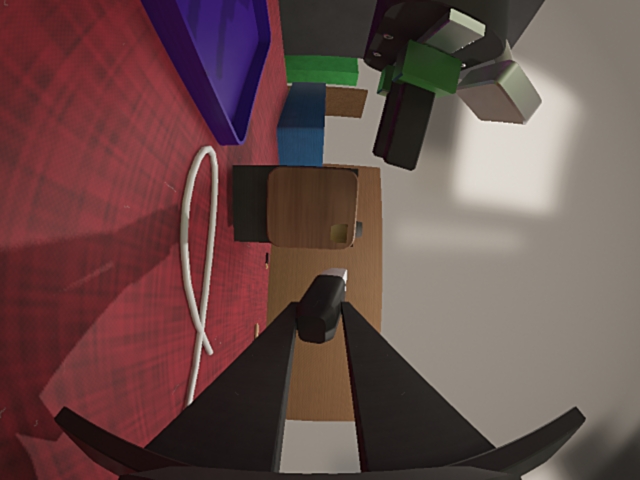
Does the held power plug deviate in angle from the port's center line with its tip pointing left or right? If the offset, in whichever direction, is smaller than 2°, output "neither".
Right
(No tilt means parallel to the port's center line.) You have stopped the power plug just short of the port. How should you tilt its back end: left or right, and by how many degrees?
Right, 13°
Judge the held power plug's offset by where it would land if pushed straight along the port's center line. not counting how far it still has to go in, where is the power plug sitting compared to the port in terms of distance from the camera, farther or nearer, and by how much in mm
farther, 8.1 mm
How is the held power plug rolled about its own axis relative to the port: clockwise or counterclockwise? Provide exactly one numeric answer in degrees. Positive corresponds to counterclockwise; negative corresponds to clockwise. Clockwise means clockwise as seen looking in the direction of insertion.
3
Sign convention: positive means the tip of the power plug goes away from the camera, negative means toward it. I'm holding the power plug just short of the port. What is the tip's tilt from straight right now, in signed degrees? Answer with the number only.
4
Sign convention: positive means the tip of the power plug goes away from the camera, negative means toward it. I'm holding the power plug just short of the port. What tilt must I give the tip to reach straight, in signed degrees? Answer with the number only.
-4
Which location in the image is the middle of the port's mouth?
(338, 233)
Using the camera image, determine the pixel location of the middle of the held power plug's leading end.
(334, 280)
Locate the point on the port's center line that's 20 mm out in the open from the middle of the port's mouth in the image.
(341, 240)
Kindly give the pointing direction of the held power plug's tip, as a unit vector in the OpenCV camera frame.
[0.23, -0.24, 0.94]
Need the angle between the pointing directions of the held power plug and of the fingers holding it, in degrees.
14°
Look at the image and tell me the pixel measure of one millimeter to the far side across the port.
1.2
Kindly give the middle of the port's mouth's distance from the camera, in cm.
19.6 cm
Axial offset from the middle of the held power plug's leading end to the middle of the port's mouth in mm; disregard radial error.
Hard to tell when looking along the axis: probably 56 to 77 mm. A look from the side would settle it.
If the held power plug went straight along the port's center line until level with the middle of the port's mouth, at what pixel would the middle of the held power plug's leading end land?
(330, 245)
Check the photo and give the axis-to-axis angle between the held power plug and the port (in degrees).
14°
